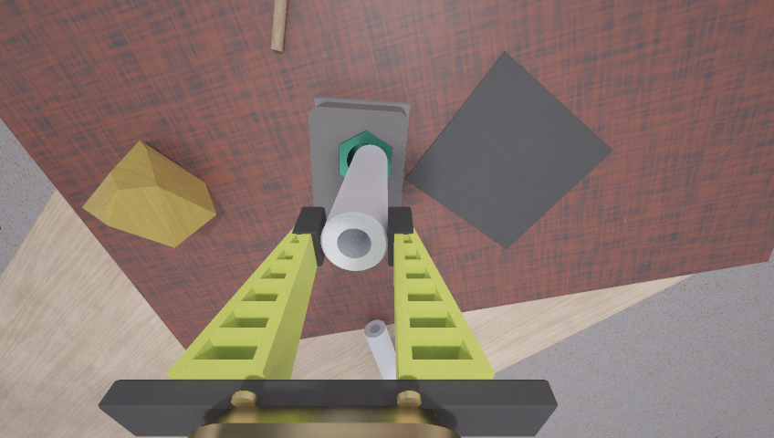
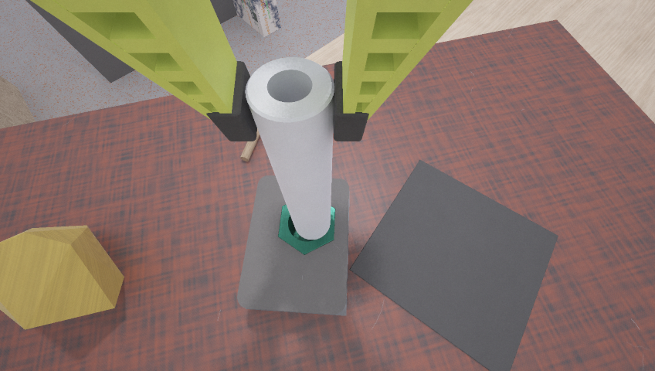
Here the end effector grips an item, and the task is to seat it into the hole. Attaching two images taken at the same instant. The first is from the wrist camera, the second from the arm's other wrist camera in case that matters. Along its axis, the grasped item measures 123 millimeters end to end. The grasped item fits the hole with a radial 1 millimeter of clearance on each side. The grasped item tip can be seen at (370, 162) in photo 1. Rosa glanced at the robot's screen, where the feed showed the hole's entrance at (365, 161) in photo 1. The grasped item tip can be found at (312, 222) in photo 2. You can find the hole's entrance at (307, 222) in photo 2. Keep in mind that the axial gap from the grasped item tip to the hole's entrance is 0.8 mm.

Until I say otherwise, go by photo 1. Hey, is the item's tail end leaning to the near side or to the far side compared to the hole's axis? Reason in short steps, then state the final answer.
Tip at (370, 162)
50 mm back along its center line: (366, 183)
If it were straight, that would be at (364, 186)
The difference has a component of 3.8 px to the near side
At about 1.56 px/mm, that's 3.8 / 1.56 = 2.4 mm
Its tail end leans asin(2.4 / 50) = 3° that way, so its tip points to the far side
So: Near side
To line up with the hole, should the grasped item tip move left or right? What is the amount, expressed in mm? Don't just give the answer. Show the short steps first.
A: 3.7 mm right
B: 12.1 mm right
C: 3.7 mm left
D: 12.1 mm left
Tip at (370, 162), hole at (365, 161)
Gap along the axis ≈ 0.8 mm
Pushed straight in, it lands at (370, 161)
Its miss has a component of 4.9 px right
Scale that way ≈ 1.34 px/mm
Offset = 4.9 / 1.34 = 3.7 mm
So: C
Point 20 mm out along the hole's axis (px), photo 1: (363, 170)
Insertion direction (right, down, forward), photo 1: [0.02, -0.46, 0.89]
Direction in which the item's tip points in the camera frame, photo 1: [0.00, -0.42, 0.91]
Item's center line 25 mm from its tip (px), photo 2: (310, 209)
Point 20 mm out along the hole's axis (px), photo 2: (304, 213)
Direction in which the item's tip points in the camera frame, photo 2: [0.00, 0.44, 0.90]
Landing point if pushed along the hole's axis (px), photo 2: (312, 222)
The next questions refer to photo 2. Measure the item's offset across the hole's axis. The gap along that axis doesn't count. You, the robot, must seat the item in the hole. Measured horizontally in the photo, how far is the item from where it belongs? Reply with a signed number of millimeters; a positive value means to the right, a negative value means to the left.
+3.6 mm
